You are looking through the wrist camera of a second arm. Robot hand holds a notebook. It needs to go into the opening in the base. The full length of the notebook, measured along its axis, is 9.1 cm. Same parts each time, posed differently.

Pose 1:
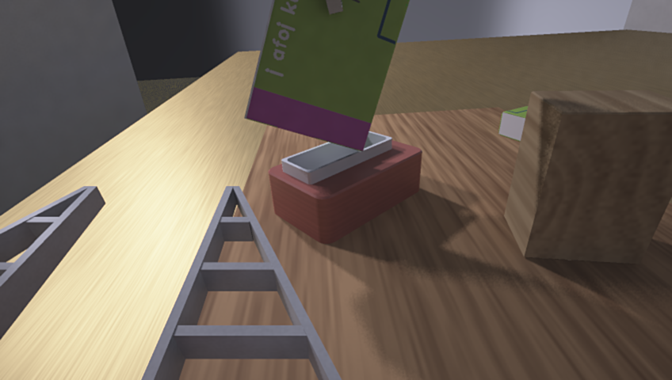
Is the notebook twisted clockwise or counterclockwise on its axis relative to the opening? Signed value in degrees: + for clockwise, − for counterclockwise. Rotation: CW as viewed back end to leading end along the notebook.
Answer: 31
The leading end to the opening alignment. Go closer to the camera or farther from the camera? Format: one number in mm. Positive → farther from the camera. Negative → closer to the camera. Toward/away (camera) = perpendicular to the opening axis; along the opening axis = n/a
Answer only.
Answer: 14
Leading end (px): (304, 134)
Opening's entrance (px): (339, 148)

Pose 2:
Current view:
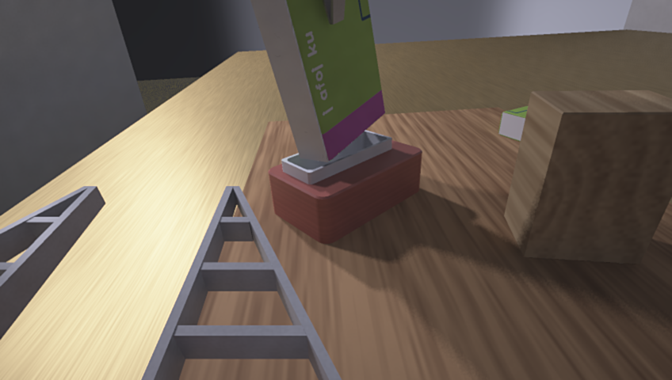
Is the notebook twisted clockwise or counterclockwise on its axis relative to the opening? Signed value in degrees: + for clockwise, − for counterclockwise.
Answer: -11
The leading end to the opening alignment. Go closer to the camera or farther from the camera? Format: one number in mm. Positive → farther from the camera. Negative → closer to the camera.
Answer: -3
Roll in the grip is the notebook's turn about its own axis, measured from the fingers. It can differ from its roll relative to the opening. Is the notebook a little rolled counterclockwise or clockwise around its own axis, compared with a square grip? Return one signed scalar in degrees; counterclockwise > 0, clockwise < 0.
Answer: 22
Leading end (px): (345, 133)
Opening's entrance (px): (339, 148)

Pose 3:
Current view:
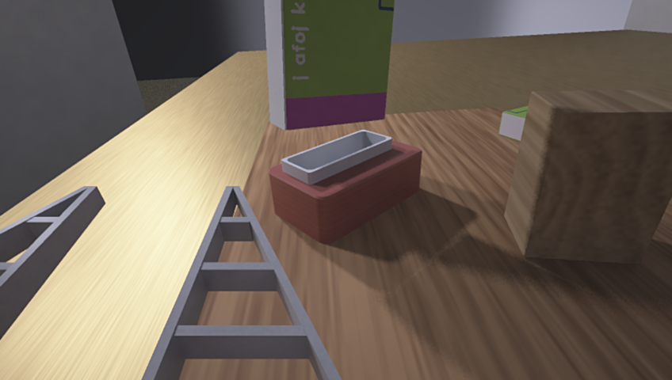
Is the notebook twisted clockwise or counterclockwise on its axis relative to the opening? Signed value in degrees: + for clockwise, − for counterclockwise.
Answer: 11
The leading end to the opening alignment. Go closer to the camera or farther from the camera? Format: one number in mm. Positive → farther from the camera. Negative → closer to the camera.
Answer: 4
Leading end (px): (330, 120)
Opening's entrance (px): (339, 148)

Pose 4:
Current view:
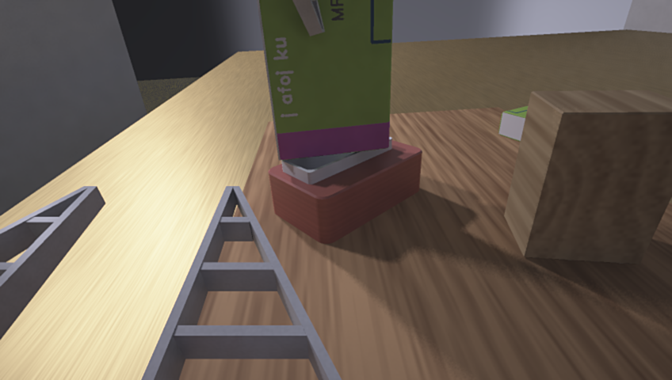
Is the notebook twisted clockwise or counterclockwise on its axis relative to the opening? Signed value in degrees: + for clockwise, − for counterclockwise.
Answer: 33
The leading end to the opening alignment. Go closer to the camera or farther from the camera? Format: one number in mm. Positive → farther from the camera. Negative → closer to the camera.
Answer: 3
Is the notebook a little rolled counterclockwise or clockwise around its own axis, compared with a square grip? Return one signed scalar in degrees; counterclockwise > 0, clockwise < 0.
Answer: 24
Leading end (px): (332, 147)
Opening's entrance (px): (339, 148)

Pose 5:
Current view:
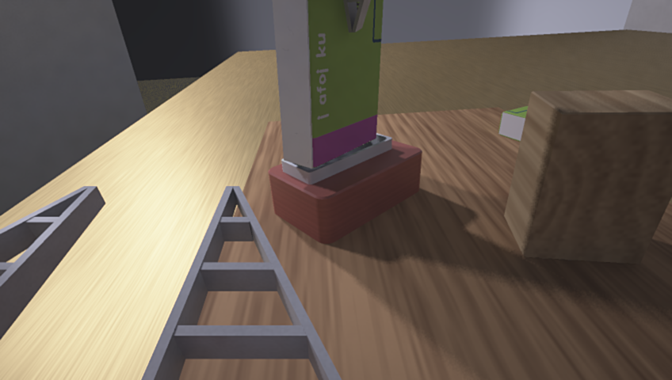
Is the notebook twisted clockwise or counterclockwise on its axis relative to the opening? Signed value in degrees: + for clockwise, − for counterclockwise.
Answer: -11
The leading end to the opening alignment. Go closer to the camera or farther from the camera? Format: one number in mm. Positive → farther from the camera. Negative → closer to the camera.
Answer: 4
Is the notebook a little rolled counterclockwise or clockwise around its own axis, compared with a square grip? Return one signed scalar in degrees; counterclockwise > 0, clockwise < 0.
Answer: 0
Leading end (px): (334, 147)
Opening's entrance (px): (339, 148)

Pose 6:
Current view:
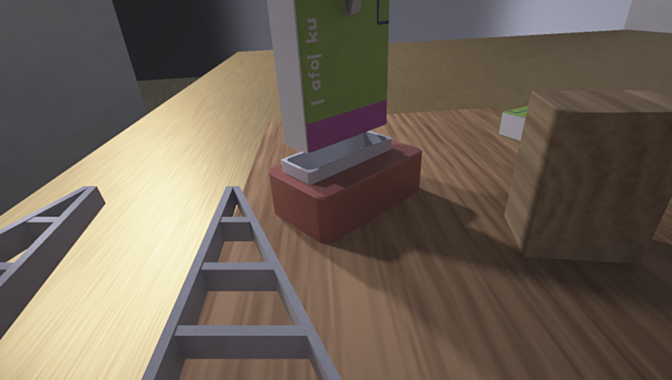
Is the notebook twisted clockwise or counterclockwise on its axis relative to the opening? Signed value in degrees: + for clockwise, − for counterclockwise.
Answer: 0
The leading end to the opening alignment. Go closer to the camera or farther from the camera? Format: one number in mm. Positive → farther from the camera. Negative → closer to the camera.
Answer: 0
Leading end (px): (339, 133)
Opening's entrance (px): (339, 148)
